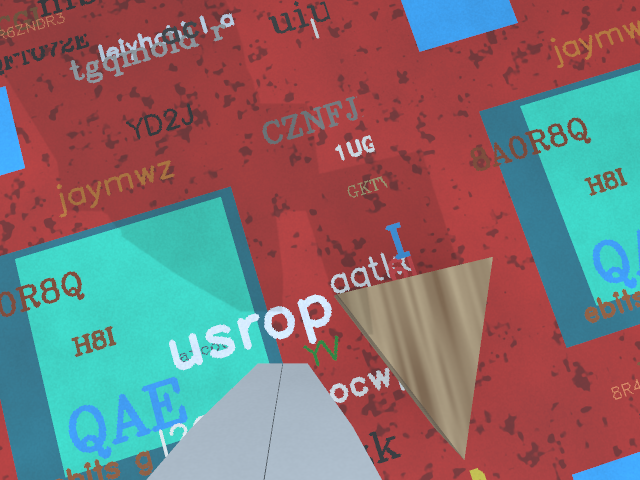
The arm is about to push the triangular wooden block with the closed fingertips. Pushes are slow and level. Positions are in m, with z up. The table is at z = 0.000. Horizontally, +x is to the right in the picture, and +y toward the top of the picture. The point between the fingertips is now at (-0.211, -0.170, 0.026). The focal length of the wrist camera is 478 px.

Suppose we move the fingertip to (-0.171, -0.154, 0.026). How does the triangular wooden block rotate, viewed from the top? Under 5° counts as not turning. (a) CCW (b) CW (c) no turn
b
